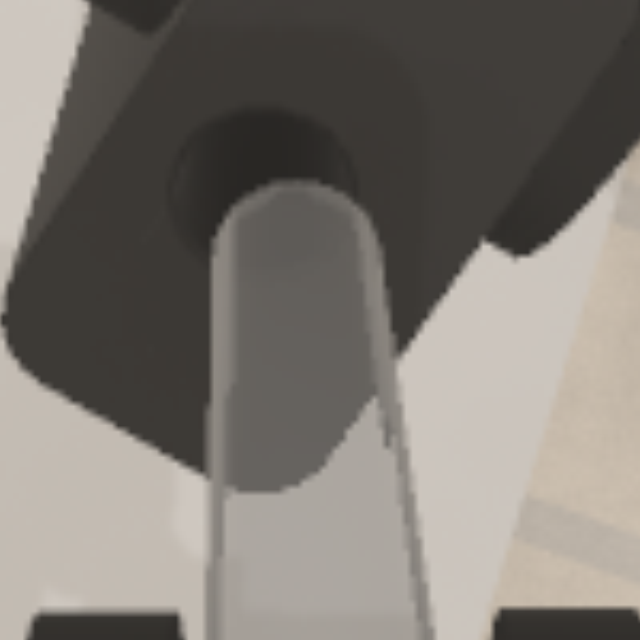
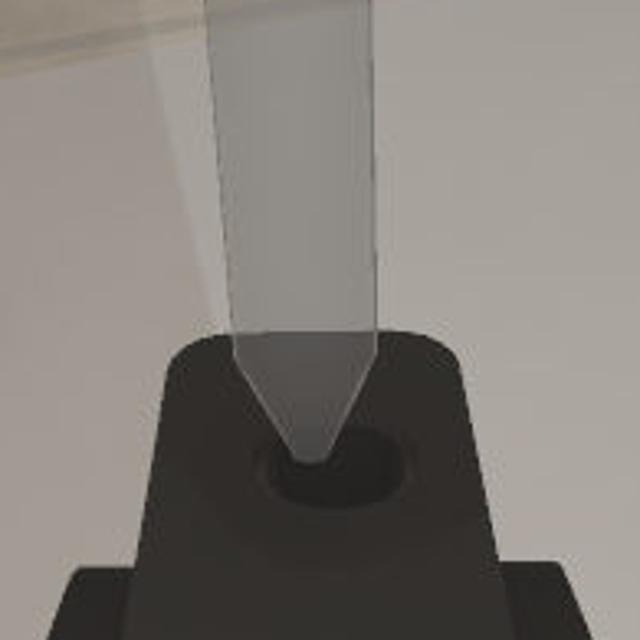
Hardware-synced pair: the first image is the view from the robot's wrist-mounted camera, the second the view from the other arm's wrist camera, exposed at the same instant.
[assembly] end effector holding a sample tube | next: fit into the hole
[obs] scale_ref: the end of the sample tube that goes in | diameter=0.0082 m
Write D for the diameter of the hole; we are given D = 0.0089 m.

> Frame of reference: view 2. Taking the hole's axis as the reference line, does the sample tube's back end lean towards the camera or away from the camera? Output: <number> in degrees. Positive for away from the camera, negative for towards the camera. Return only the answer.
-1
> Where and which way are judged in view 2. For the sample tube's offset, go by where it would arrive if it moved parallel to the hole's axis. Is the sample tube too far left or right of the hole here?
left
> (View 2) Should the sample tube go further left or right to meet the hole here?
right
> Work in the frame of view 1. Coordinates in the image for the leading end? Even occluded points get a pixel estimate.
(293, 205)
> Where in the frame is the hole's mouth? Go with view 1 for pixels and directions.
(262, 195)
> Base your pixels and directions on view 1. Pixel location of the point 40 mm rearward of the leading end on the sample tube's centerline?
(316, 589)
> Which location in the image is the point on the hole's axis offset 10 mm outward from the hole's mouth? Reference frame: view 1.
(257, 269)
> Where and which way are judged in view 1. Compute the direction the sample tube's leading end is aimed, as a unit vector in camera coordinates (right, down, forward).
[-0.03, -0.35, 0.94]
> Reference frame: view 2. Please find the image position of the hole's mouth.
(335, 458)
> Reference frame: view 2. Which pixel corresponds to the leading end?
(310, 453)
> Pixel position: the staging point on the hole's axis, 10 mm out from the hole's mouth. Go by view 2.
(334, 311)
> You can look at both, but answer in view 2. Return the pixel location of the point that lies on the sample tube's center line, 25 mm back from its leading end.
(290, 43)
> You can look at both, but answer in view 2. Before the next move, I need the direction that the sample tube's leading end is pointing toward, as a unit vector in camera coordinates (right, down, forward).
[0.05, 0.85, 0.52]
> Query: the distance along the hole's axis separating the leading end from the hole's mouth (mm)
1 mm
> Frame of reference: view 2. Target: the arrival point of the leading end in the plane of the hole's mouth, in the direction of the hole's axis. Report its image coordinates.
(311, 464)
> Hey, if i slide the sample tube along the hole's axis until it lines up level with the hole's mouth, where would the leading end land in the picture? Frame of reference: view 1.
(293, 200)
